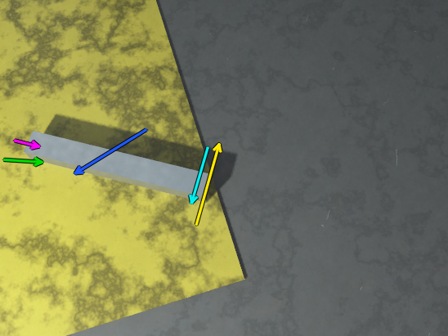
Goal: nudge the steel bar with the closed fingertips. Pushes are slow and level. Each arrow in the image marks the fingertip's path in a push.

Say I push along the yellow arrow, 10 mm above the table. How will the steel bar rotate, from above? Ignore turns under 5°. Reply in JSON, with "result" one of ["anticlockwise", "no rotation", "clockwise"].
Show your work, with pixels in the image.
The push goes from (196, 224) to (219, 144).
In the image, it goes mostly up.
The center of mass is at (118, 166).
The push's line passes right of the center of mass.
Pushing up, right of the center of mass, turns it counterclockwise.
Answer: {"result": "anticlockwise"}
